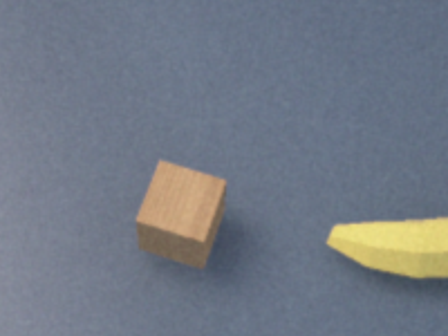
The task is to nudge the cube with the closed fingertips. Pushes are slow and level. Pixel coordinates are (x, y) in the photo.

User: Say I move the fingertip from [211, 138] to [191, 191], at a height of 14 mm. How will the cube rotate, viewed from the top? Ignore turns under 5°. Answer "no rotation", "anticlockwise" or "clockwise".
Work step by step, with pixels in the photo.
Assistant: In the photo, it goes mostly down.
The center of mass is at [181, 215].
The push's line passes through the center of mass.
Pushing down, through the center of mass, slides it with almost no turn.
Answer: no rotation
